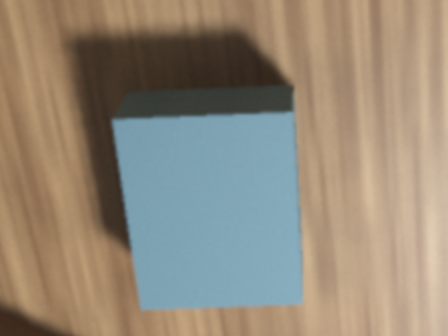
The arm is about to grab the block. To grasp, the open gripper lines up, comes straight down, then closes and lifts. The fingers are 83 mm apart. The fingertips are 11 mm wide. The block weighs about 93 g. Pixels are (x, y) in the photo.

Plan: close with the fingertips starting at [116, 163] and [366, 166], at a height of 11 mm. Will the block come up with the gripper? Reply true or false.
true
